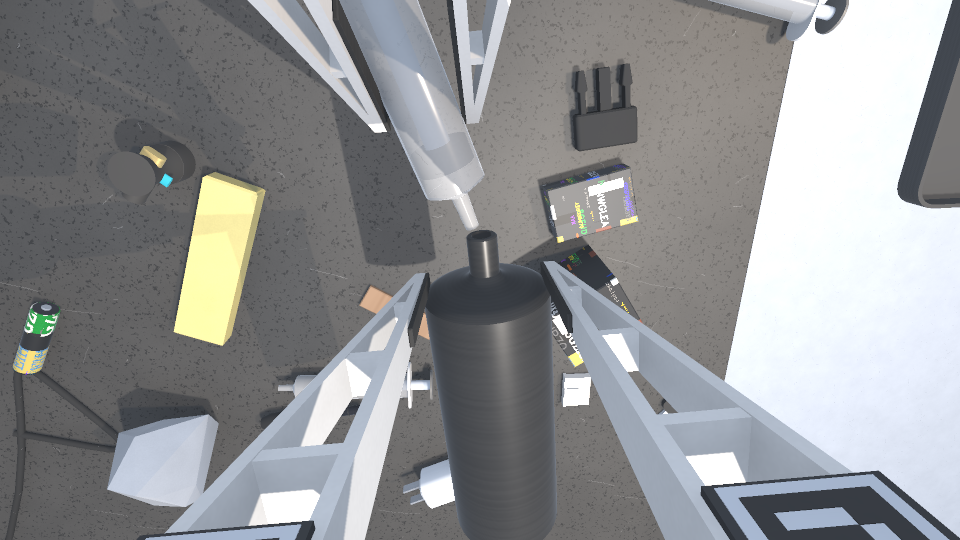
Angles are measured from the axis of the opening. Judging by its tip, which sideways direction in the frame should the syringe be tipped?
Left

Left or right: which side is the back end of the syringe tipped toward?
Left

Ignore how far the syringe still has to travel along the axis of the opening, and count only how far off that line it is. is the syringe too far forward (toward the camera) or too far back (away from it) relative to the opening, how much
too far back, 4 mm

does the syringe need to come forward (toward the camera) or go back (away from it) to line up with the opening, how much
forward, 4 mm

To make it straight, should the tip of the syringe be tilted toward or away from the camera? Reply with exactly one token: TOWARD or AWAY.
TOWARD

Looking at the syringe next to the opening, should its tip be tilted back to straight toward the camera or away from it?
Its tip should be tilted back toward the camera.

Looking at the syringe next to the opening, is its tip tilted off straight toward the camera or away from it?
Its tip is tilted off away from the camera.

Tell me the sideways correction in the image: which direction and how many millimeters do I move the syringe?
Right, 2 mm
